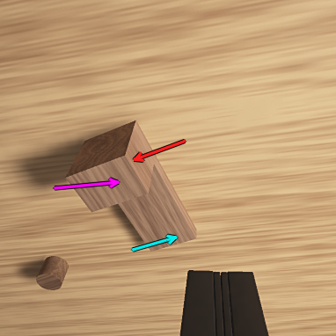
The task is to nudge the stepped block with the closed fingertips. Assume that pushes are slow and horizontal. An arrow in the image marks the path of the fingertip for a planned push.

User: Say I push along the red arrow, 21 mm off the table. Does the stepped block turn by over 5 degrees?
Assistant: Yes.

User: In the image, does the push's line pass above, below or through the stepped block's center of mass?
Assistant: Above it

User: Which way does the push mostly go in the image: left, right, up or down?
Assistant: left

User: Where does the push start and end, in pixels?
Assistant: From (184, 141) to (134, 159)
